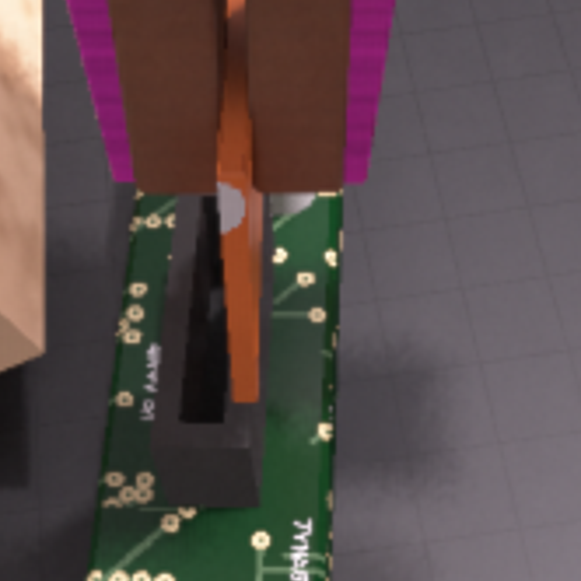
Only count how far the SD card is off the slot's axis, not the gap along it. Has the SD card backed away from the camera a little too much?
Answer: No
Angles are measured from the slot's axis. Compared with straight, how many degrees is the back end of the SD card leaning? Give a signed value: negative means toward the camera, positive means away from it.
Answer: +3°
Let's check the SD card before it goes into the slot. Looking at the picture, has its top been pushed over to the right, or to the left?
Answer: Right
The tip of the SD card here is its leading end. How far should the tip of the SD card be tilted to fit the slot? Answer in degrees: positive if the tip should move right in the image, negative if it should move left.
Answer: +3°
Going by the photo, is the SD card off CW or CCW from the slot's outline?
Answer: It's off 2° CCW.
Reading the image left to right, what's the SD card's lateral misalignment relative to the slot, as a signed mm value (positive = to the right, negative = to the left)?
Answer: +4 mm
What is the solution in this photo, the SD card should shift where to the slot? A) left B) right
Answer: A
